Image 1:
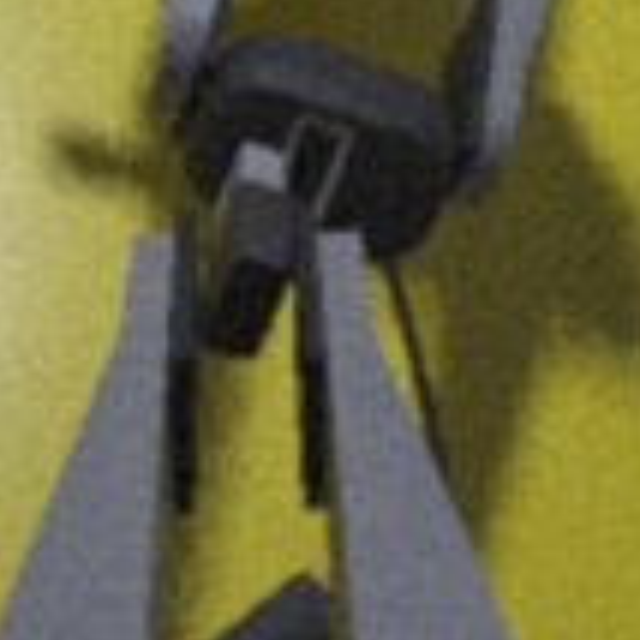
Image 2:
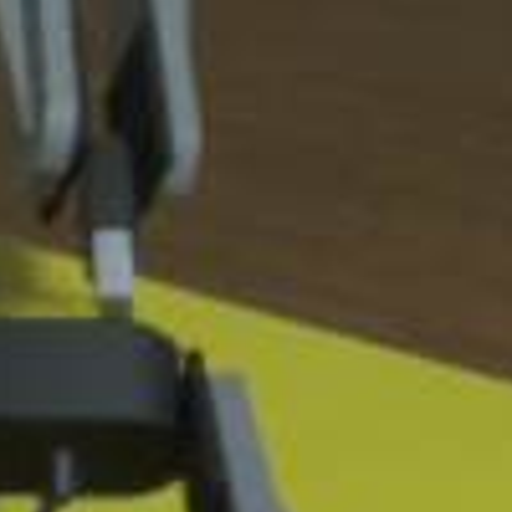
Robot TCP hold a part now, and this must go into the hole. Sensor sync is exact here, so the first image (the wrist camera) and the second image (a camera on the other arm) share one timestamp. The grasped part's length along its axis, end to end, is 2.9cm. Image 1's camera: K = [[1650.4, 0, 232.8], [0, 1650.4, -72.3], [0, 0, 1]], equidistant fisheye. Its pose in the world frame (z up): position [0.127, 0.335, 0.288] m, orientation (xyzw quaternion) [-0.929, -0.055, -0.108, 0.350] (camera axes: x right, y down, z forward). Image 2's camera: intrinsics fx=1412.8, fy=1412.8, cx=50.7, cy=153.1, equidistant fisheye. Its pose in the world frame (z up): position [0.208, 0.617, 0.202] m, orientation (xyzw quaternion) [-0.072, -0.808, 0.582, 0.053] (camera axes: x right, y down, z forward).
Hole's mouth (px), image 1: (308, 167)
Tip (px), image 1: (248, 187)
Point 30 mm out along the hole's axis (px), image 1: (300, 273)
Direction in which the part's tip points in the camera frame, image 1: [0.02, -0.32, 0.95]
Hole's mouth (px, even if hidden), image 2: (65, 352)
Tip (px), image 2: (116, 321)
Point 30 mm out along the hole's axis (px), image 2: (70, 178)
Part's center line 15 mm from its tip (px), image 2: (109, 237)
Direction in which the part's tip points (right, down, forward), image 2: [0.04, 0.74, -0.68]
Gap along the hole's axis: 6.7 mm
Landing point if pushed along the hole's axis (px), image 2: (116, 362)
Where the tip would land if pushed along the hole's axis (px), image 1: (251, 165)

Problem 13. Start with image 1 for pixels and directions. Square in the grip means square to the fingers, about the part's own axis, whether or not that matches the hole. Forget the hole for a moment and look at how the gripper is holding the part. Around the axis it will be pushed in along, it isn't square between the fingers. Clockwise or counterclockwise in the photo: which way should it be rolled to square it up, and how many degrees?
counterclockwise, 20 degrees

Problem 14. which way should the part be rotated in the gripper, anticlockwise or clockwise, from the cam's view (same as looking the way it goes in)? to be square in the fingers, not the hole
anticlockwise

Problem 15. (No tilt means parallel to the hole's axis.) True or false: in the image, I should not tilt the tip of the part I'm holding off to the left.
True

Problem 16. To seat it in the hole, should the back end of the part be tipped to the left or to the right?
left

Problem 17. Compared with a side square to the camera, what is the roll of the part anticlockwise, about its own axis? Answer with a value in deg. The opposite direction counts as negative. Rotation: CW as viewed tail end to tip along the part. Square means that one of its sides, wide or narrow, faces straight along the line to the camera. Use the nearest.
-19

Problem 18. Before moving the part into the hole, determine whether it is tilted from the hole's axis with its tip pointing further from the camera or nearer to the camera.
Nearer

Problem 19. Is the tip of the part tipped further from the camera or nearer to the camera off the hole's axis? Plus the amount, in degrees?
3° nearer

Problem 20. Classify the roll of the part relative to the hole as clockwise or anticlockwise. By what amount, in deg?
1° clockwise
